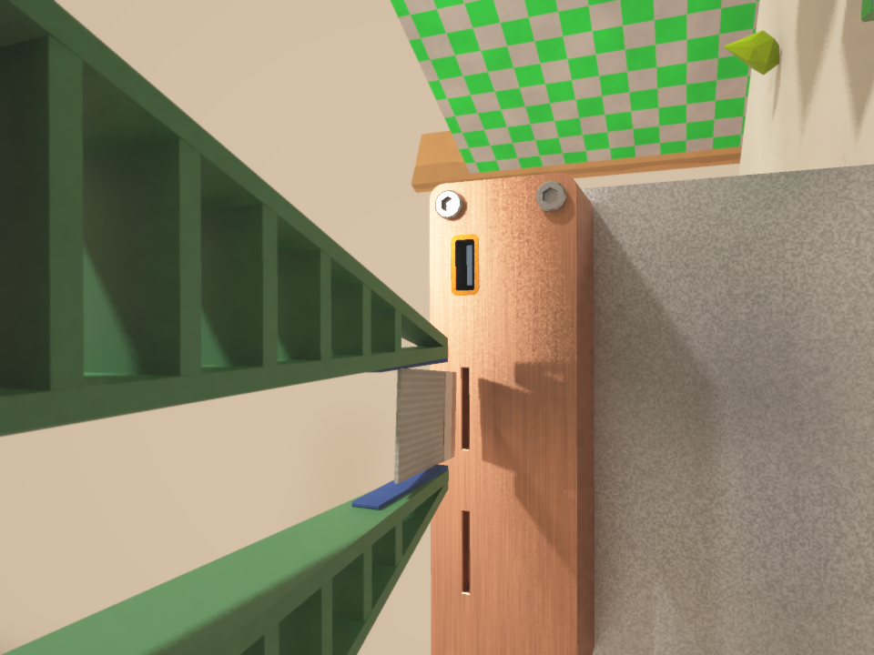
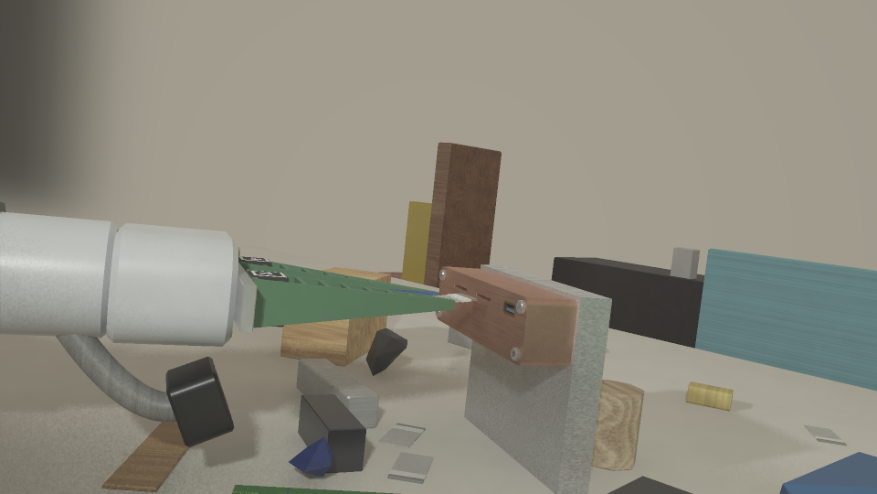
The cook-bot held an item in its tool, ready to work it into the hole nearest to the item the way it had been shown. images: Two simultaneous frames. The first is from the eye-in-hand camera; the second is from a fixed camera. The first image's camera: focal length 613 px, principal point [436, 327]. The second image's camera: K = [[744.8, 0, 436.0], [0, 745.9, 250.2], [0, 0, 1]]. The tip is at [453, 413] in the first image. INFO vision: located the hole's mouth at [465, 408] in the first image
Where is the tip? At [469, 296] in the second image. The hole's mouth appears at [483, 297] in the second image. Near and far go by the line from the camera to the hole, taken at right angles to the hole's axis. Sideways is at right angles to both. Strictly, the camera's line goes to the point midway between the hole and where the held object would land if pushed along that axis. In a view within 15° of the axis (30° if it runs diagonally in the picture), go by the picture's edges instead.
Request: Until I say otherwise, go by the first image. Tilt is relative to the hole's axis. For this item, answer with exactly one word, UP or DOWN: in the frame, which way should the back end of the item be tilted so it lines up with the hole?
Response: DOWN

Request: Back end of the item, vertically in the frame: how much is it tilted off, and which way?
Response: 2°, up

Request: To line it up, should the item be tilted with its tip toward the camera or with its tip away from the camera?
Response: Tilt it 8° with its tip toward the camera.

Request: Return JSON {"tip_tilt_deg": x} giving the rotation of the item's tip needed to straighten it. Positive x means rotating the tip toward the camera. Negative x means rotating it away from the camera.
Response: {"tip_tilt_deg": 8}
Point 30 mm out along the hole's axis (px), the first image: [414, 428]
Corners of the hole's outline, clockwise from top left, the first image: [462, 368], [468, 368], [468, 449], [462, 449]
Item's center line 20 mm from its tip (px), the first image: [429, 418]
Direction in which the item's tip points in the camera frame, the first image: [0.26, 0.09, 0.96]
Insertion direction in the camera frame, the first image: [0.37, 0.00, 0.93]
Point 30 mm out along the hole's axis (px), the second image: [434, 295]
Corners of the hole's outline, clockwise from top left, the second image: [476, 293], [490, 299], [489, 301], [476, 295]
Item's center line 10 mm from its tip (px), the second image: [453, 298]
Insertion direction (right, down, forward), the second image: [0.93, 0.07, 0.35]
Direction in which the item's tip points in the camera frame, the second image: [0.90, -0.05, 0.43]
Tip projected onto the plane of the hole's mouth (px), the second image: [482, 297]
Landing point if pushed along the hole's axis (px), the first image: [465, 409]

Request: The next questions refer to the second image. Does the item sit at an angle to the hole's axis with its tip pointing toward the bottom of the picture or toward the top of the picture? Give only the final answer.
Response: Up

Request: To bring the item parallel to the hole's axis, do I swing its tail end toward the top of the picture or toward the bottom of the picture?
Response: Up
